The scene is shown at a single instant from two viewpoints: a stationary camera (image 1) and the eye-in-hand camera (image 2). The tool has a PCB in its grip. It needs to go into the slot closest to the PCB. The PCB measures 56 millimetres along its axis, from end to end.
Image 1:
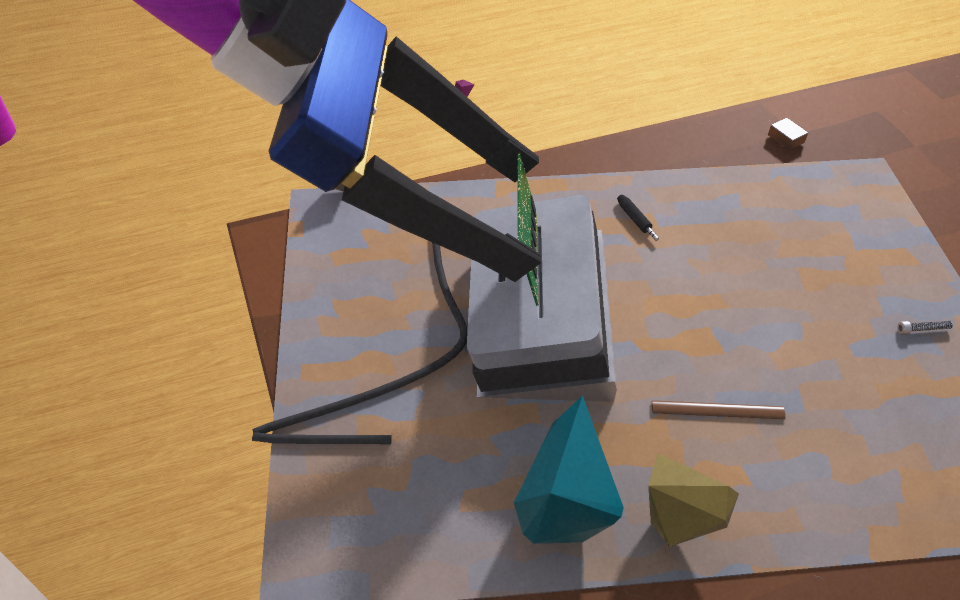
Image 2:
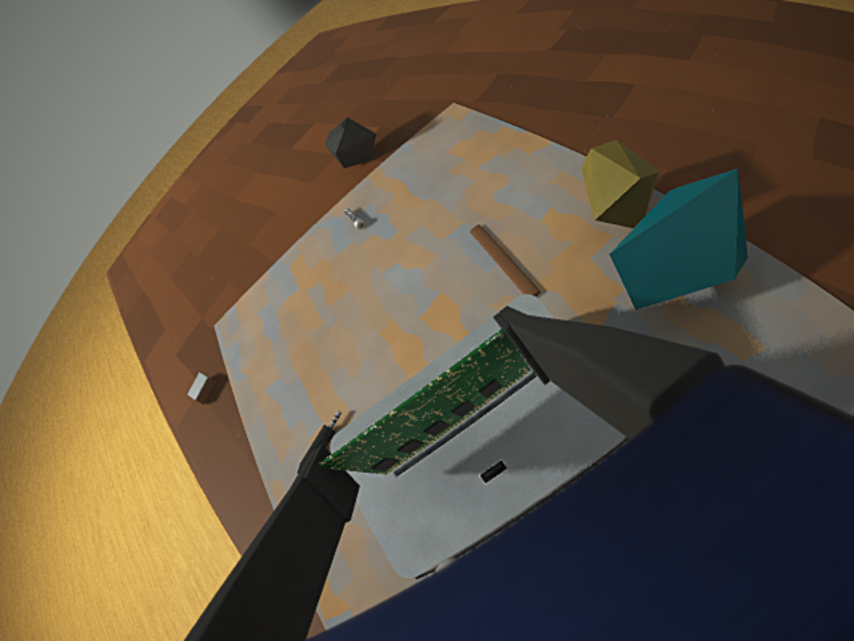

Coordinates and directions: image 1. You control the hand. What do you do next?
It's lined up and straight, so guide it straight in.

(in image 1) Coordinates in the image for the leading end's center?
[536, 258]

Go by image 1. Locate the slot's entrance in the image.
[539, 269]

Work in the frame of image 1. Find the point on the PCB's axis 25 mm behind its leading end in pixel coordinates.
[529, 231]

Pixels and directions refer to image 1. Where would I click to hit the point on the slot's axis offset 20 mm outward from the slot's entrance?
[533, 249]

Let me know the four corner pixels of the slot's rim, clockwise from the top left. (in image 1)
[537, 227], [540, 227], [542, 315], [538, 316]

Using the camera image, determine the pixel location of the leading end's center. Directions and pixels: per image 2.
[456, 423]

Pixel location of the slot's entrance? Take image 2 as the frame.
[463, 426]

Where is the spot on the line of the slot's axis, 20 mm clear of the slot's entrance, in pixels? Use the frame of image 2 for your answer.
[450, 421]

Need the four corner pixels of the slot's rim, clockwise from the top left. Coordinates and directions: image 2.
[395, 471], [532, 373], [535, 377], [398, 475]

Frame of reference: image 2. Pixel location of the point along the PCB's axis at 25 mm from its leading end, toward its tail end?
[437, 415]

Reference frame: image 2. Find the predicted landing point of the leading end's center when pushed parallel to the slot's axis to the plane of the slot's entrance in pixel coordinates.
[463, 426]

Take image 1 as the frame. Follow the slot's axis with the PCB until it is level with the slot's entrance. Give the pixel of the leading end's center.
[539, 269]
